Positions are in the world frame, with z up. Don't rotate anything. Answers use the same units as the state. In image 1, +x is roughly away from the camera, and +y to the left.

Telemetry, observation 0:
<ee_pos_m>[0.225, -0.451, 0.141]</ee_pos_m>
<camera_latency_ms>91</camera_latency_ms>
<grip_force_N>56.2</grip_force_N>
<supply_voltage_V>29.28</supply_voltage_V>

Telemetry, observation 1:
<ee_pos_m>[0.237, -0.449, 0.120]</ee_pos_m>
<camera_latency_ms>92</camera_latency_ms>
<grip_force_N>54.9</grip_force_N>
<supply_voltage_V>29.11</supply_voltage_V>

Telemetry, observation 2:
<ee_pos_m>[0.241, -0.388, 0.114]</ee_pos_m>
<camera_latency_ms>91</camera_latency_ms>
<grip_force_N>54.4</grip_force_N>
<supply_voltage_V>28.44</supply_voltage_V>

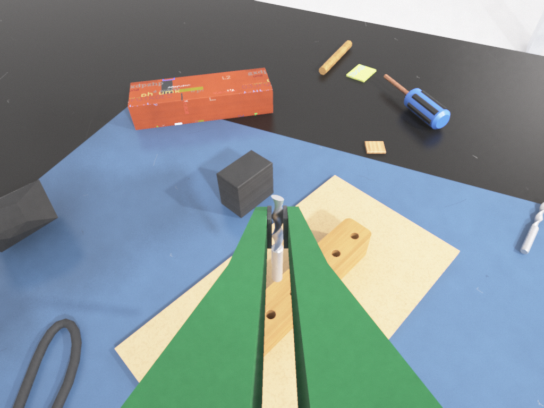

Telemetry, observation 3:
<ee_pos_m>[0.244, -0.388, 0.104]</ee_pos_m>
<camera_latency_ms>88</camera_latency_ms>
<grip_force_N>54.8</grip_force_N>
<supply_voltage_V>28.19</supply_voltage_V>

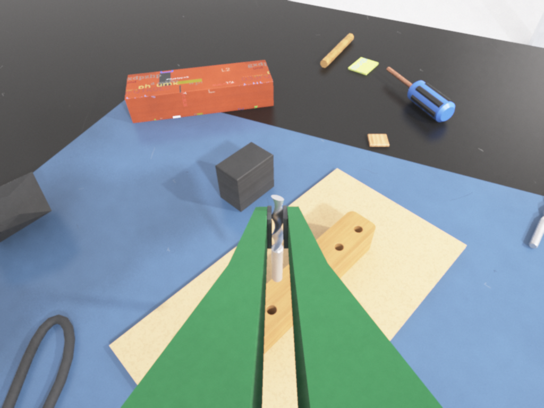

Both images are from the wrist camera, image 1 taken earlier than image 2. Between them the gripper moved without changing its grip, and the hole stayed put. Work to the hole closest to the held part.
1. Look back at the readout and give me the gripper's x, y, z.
[0.244, -0.388, 0.104]
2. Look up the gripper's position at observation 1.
[0.237, -0.449, 0.120]
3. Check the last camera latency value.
88 ms
